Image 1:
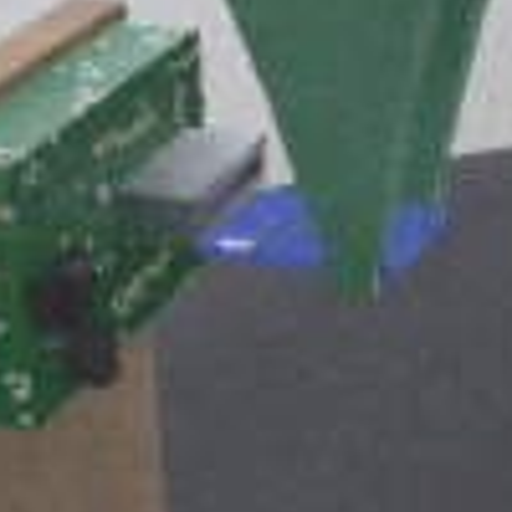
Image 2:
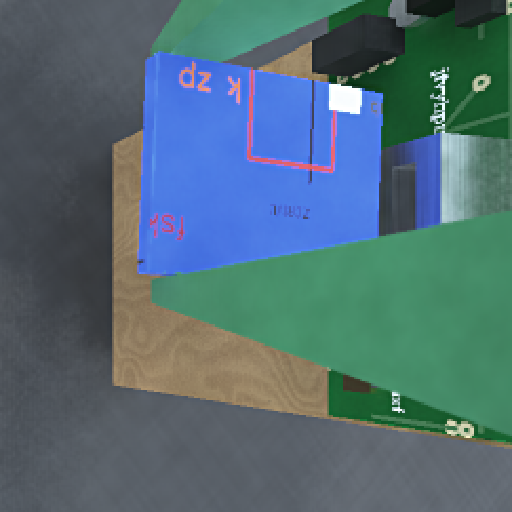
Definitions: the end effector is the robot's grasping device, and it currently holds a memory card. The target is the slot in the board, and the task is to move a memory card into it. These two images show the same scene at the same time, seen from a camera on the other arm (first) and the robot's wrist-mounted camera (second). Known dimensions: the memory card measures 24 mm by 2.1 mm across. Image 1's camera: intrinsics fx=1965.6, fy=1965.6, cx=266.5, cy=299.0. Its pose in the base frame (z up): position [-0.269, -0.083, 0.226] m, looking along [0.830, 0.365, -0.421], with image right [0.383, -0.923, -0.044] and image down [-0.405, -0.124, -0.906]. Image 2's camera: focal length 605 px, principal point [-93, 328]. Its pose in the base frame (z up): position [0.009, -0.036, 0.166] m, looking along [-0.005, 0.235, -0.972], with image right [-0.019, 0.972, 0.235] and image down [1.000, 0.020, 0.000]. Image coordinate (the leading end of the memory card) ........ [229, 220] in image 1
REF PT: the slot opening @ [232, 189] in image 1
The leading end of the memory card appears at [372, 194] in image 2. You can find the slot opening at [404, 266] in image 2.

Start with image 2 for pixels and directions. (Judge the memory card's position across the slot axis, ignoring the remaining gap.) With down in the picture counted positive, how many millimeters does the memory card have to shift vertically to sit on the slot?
8.5 mm
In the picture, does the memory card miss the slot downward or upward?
It misses upward in the picture.
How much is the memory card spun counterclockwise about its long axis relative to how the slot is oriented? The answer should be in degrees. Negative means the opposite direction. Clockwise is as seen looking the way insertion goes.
0
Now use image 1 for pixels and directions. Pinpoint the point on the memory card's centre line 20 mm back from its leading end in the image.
[347, 234]
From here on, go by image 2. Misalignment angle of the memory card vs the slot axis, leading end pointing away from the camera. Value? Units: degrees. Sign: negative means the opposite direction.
0
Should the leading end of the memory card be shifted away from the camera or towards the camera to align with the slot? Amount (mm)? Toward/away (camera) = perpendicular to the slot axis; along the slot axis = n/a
3.2 mm towards
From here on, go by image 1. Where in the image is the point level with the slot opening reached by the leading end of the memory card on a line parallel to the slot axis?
[211, 218]
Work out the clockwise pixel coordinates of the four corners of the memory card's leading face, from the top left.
[195, 243], [260, 187], [261, 199], [196, 256]
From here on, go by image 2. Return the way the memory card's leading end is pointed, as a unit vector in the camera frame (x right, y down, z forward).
[0.97, 0.05, 0.25]
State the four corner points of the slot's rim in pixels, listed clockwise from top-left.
[392, 168], [416, 162], [416, 368], [392, 367]
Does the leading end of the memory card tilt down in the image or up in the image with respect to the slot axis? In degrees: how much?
3 degrees down
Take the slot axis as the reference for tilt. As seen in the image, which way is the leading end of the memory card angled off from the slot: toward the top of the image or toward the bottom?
bottom
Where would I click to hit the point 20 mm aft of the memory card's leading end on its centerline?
[237, 175]
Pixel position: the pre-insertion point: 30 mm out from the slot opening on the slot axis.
[192, 260]
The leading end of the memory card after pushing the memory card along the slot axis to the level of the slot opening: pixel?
[392, 195]
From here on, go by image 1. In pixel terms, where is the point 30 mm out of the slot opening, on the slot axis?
[409, 208]
